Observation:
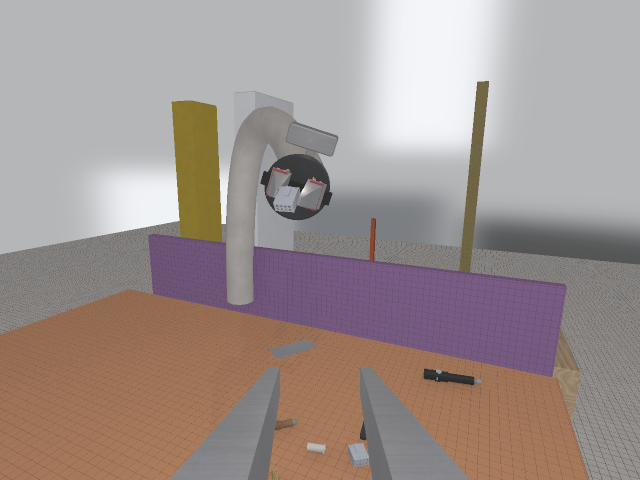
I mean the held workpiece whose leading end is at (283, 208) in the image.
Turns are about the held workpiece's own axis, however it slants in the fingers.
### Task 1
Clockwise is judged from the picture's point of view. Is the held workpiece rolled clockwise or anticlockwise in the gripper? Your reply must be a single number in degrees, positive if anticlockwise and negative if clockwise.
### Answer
20
